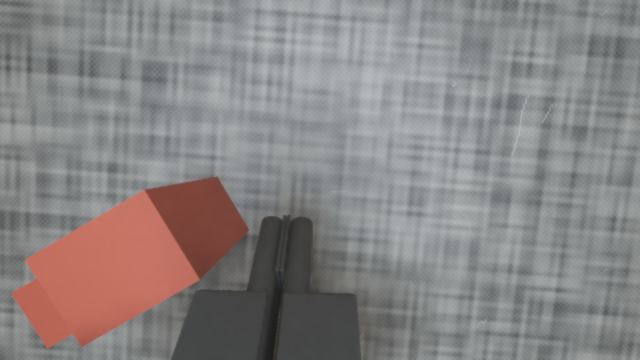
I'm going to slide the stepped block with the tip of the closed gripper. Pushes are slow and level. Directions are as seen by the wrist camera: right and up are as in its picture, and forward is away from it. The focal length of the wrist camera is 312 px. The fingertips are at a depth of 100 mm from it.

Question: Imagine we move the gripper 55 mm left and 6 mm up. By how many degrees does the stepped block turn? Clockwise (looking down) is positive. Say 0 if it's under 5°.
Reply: -11

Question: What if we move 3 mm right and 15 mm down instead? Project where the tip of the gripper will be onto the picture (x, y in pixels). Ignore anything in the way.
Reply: [297, 286]

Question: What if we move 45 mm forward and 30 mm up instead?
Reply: [298, 155]
